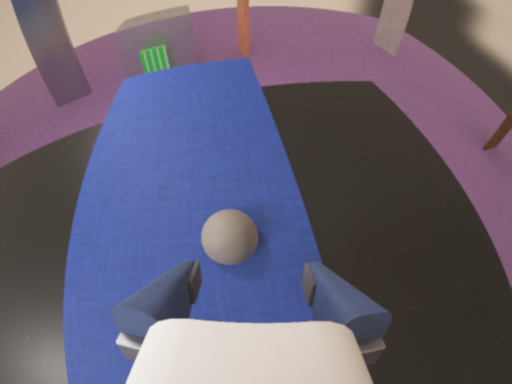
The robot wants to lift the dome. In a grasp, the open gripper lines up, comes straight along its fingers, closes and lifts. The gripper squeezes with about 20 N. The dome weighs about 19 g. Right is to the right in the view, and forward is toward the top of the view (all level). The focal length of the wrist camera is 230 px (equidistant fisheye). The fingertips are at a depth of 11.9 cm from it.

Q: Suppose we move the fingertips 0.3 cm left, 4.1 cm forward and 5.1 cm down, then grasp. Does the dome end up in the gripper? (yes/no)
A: no

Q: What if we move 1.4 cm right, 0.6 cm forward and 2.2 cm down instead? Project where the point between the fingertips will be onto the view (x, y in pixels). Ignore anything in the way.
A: [273, 272]

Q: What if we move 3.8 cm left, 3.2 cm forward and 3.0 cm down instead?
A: [199, 238]
